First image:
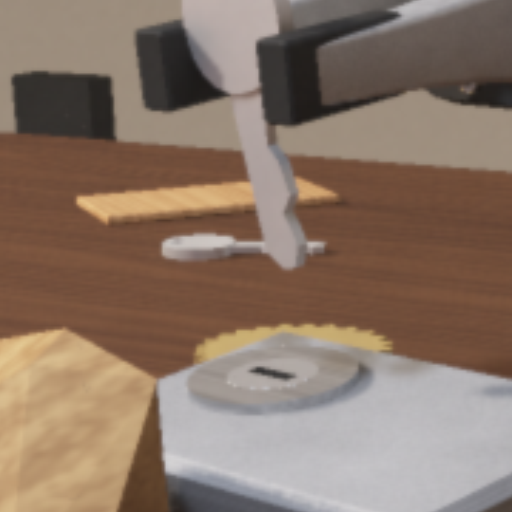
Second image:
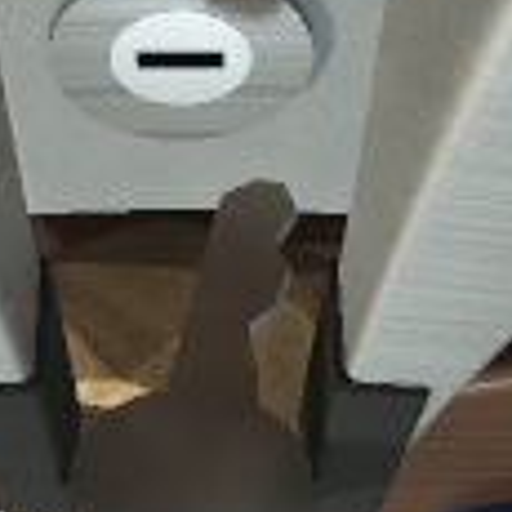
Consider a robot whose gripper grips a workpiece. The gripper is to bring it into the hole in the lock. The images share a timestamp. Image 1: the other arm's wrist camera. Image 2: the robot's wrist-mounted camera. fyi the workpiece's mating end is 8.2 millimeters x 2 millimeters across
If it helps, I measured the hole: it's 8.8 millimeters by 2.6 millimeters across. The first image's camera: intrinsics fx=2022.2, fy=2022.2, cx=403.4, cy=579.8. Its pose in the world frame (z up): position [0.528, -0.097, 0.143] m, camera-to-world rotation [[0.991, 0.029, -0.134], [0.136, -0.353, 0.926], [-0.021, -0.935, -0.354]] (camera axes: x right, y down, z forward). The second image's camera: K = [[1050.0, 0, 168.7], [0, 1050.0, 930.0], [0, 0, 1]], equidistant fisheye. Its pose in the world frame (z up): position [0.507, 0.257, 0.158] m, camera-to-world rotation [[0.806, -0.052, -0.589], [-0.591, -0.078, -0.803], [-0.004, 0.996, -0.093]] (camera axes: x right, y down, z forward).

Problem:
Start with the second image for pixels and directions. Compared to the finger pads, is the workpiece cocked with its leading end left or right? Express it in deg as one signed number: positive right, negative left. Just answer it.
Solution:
+12
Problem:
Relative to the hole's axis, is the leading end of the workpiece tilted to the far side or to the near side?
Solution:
far side
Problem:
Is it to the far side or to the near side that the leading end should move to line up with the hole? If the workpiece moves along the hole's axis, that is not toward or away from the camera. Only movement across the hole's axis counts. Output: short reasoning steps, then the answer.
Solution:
The second image: leading end at [270, 187], hole at [180, 59]
The first image: leading end at [294, 267], hole at [272, 373]
Let g be the gap along the axis, d the offset away from the second image's camera, and s the offset to the right in the second image
s ≈ 8.2 mm
In the second image it looks 12.7 mm out along the axis: 0.67 g + 0.74 d - 0.04 s = 12.7
In the first image it looks 15.1 mm out along the axis: 0.95 g - 0.22 d - 0.23 s = 15.1
Solving: g = 18.2 mm, d = 1.2 mm
Answer: near side
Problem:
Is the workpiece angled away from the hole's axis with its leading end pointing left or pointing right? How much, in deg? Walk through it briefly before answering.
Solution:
Leading end at [270, 187]
30 mm back along its center line: [204, 442]
If it were straight, that would be at [282, 457]
The difference has a component of 78.0 px left
At about 12.18 px/mm, that's 78.0 / 12.18 = 6.4 mm
Its tail end leans asin(6.4 / 30) = 12° that way, so its leading end points right
Answer: right, 12°
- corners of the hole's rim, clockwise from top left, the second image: [136, 51], [225, 51], [224, 68], [137, 69]
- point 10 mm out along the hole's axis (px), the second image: [181, 123]
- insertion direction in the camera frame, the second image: [0.00, -1.00, 0.00]
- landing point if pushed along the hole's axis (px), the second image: [262, 65]
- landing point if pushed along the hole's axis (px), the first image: [306, 384]
